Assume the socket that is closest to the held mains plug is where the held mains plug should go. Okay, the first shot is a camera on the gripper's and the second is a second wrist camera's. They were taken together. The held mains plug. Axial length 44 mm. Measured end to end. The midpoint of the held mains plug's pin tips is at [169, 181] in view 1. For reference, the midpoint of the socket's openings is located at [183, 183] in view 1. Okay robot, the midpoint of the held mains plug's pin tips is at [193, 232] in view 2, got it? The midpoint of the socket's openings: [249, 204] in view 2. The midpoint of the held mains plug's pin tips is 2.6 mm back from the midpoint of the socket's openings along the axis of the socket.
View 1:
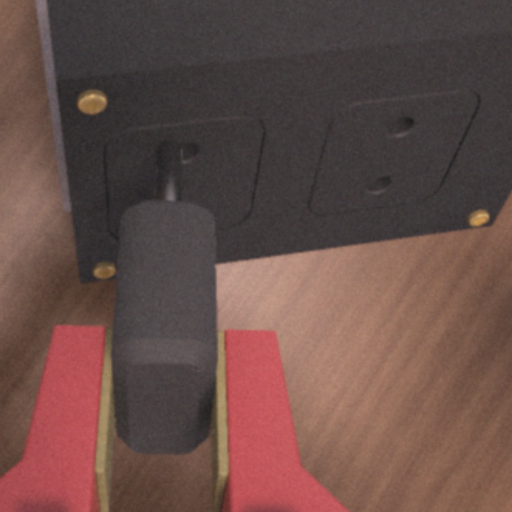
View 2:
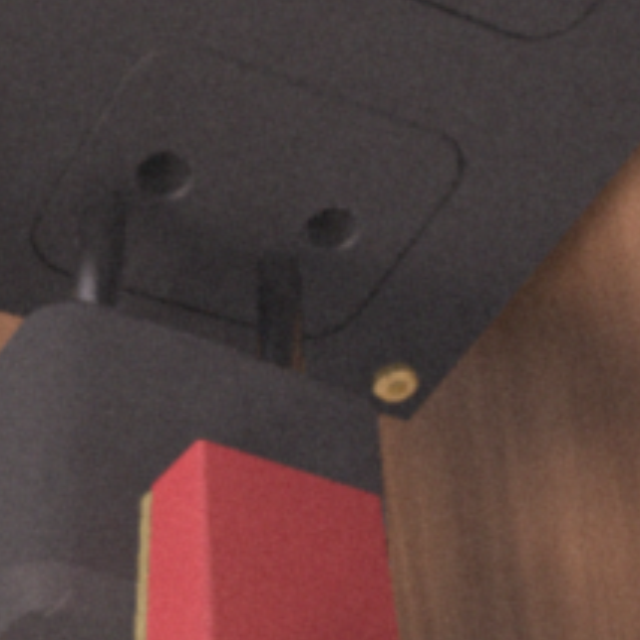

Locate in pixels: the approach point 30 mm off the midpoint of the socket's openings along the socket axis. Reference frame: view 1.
[214, 326]
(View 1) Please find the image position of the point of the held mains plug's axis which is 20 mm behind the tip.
[166, 272]
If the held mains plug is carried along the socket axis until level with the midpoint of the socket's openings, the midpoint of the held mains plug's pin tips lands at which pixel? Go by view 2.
[189, 214]
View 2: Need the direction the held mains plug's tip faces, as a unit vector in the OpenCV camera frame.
[0.01, -0.71, 0.71]
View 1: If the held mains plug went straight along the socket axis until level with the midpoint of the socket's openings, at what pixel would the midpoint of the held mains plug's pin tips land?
[166, 170]
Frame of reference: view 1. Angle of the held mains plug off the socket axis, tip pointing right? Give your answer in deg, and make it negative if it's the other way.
10
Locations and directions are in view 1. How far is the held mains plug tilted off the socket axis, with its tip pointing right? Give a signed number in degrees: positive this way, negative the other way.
10
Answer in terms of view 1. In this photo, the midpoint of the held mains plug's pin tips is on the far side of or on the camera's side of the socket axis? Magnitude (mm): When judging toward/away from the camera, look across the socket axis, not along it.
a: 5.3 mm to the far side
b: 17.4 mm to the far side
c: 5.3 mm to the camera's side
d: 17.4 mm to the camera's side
c
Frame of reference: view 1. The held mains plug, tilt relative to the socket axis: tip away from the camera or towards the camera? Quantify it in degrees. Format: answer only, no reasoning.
Away, 6 degrees
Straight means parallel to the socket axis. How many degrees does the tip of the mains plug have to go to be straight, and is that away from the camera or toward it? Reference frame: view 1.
6°, toward the camera
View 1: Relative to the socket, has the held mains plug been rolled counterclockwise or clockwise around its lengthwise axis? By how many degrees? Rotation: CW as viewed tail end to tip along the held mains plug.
0 degrees
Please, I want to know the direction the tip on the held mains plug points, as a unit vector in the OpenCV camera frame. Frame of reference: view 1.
[0.01, -0.71, 0.71]
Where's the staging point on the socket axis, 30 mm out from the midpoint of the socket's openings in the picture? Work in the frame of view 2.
[310, 441]
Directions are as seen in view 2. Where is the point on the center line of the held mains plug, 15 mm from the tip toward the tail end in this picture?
[189, 360]
